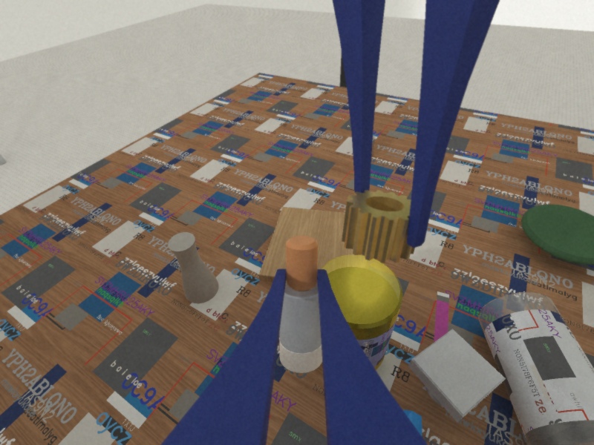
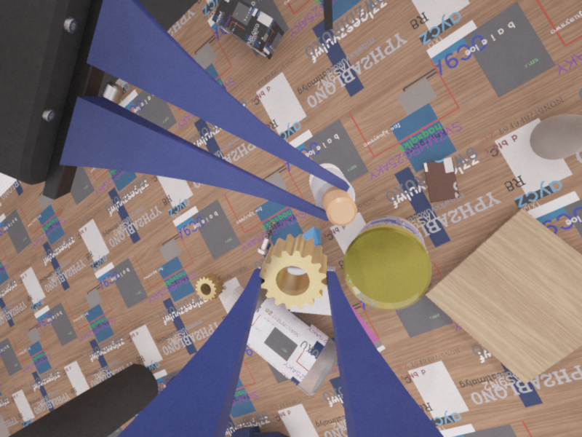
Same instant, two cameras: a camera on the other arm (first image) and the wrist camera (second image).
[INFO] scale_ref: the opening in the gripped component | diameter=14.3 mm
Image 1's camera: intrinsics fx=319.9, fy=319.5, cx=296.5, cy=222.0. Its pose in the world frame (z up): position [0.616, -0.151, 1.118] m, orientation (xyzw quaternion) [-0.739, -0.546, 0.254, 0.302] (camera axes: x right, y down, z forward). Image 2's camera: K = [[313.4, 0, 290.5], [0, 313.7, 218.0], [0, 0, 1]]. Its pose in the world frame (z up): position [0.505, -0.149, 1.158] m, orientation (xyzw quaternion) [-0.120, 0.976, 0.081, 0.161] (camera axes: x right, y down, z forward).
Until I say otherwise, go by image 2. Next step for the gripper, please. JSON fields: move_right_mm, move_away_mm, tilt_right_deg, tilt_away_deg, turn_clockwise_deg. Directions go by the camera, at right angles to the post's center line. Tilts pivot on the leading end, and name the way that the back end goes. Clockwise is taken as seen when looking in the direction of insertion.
{"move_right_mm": 25.5, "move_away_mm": -17.5, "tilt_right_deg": 7, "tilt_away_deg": 3, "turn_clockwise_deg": 0}
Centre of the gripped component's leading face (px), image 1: (377, 243)
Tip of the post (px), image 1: (301, 240)
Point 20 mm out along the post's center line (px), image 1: (302, 194)
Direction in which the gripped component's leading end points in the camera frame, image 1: [-0.05, 0.89, 0.45]
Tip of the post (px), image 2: (342, 213)
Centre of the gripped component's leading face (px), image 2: (296, 261)
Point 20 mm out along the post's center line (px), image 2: (351, 230)
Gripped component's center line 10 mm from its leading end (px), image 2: (294, 272)
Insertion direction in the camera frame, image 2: [-0.02, -0.36, 0.93]
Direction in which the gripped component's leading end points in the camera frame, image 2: [0.12, -0.34, 0.93]
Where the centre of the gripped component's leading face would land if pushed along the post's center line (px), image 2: (296, 259)
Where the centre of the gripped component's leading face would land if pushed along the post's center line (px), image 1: (376, 248)

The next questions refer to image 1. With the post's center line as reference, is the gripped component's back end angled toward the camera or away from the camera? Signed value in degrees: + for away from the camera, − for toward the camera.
-7
